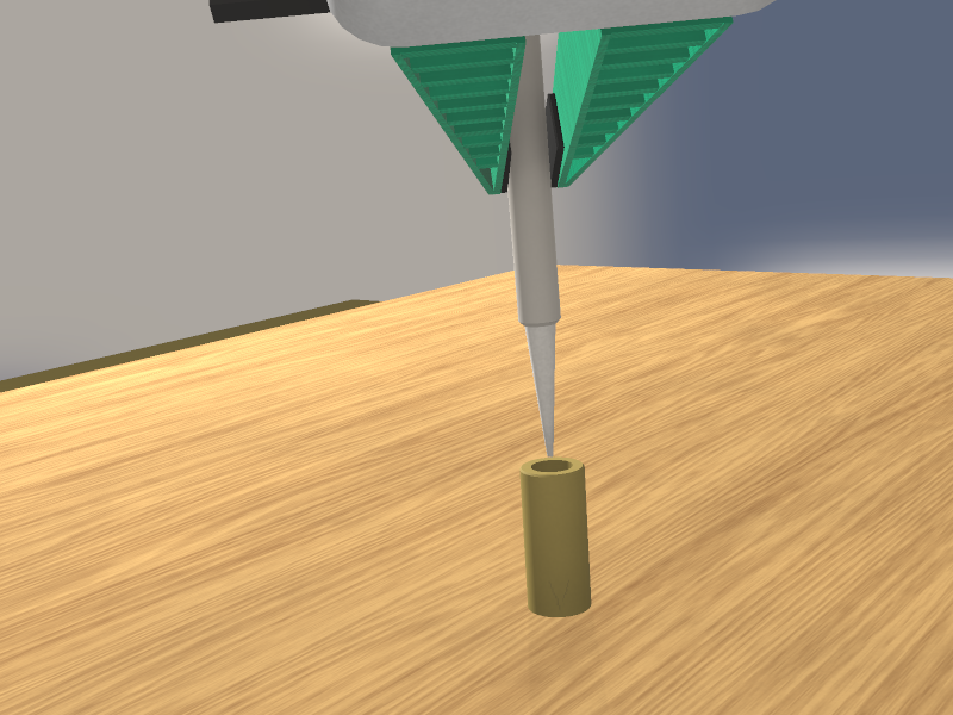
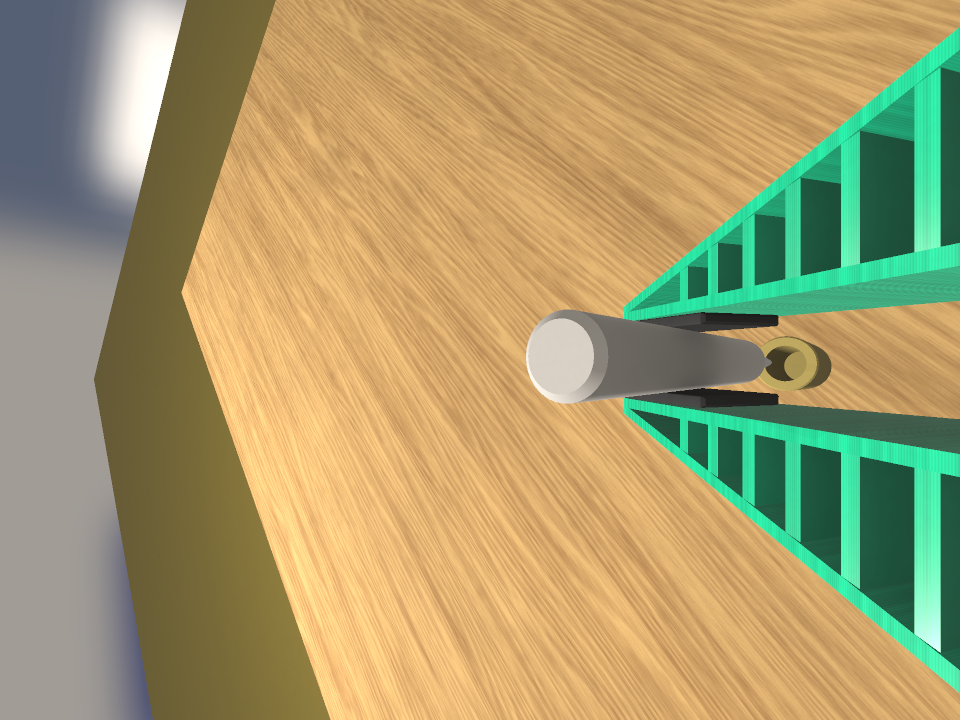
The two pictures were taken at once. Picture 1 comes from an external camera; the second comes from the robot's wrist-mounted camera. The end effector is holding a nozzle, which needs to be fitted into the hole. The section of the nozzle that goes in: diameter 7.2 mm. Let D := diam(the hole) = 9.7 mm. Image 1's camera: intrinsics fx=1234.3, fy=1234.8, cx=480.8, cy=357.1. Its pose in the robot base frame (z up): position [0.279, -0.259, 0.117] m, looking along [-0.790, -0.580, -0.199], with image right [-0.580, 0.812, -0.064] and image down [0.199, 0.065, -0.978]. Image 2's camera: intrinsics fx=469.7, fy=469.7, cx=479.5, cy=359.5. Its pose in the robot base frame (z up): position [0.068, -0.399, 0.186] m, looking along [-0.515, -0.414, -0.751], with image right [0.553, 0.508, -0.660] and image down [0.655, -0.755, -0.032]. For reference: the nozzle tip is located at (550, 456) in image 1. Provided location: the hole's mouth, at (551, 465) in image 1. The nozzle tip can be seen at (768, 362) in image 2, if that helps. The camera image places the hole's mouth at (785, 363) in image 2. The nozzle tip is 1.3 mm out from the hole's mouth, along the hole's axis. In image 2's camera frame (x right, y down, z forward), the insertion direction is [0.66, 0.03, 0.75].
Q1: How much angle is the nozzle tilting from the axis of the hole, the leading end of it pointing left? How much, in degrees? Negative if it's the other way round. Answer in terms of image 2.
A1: 0
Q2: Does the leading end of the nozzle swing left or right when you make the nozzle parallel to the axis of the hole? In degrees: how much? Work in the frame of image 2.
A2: 0 degrees
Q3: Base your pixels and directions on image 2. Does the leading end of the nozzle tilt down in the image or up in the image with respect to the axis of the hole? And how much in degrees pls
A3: up, 1 degree
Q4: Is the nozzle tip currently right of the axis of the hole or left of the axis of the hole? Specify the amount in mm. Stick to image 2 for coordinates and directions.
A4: left, 3.6 mm
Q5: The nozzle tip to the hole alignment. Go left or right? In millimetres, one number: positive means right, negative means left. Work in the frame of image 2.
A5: 3.6
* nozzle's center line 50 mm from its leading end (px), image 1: (533, 244)
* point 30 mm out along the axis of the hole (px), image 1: (545, 338)
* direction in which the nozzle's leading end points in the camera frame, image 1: [0.09, 0.98, 0.20]
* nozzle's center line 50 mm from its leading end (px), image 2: (718, 361)
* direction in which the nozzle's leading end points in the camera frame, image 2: [0.66, 0.01, 0.75]
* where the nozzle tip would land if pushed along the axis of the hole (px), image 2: (769, 362)
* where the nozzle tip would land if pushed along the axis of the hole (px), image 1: (550, 461)
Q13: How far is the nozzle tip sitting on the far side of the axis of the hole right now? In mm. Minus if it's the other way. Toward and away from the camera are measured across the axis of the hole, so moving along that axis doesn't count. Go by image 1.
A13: 3.6
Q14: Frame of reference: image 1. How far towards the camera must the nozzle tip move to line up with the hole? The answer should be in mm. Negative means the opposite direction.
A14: 3.6
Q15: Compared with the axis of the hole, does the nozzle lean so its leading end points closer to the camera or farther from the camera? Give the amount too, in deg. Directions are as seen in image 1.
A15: 0 degrees
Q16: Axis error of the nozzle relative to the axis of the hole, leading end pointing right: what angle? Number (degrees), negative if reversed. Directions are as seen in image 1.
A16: 1
